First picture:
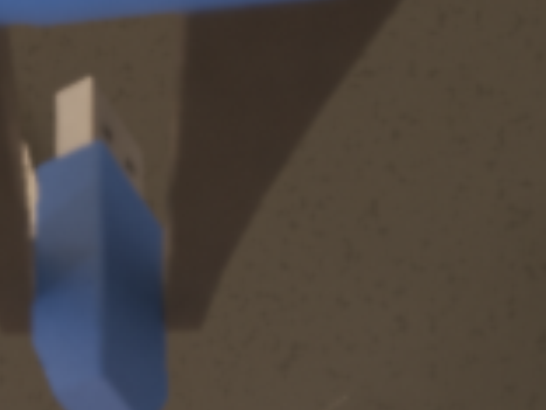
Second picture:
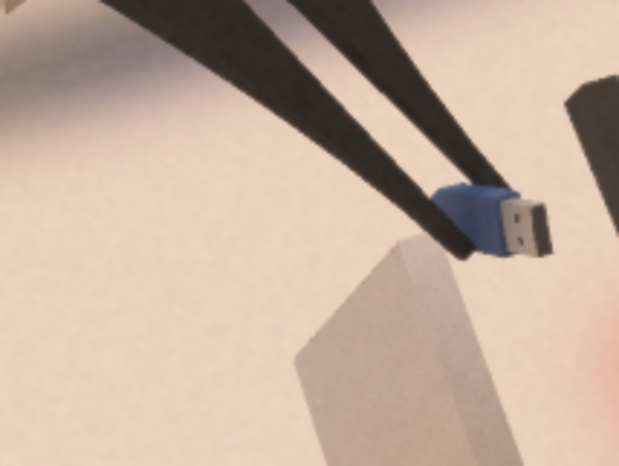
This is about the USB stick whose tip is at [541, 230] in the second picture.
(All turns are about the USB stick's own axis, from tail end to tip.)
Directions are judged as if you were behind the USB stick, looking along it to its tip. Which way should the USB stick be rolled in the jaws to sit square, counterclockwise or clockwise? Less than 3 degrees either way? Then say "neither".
clockwise
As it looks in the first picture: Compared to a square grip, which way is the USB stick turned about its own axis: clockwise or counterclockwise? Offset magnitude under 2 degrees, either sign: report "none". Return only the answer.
counterclockwise
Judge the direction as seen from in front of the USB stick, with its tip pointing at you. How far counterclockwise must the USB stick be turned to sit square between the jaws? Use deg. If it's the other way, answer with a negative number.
28
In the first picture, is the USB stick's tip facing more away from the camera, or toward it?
away
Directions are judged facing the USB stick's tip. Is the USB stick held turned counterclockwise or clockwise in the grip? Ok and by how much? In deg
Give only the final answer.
clockwise, 28 degrees
